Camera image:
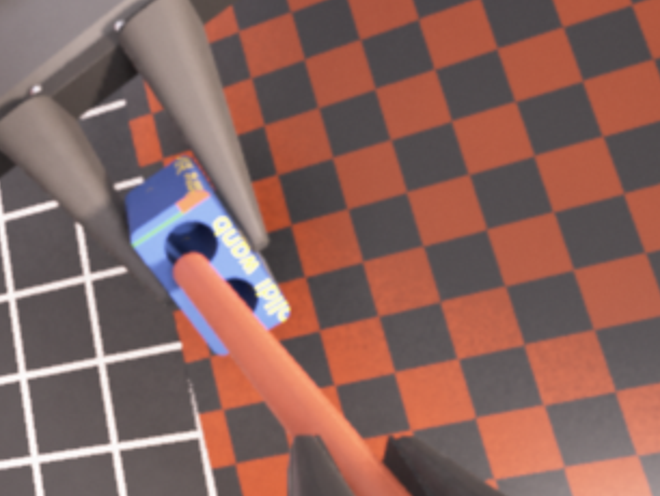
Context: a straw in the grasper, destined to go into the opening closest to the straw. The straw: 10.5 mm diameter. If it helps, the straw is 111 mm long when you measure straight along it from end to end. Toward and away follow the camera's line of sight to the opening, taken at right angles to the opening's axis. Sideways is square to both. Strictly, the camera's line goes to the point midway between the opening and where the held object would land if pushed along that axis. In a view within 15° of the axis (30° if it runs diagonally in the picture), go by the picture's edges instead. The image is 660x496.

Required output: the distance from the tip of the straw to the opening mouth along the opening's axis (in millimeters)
4 mm

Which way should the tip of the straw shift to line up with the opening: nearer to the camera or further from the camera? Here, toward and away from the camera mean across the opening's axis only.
Nearer

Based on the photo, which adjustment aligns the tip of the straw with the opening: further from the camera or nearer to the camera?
Nearer

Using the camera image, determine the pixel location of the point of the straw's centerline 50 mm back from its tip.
(260, 356)

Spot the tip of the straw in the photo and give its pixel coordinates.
(190, 270)

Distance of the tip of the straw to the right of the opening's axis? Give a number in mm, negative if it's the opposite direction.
-2

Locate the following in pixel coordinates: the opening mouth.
(191, 245)

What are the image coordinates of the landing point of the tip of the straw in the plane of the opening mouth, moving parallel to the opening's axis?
(189, 265)

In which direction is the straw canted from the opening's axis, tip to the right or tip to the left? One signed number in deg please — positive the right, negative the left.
-11

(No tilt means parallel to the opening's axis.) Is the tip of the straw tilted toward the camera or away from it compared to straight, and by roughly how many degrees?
Toward the camera, 5°

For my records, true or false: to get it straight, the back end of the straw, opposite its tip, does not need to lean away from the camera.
True
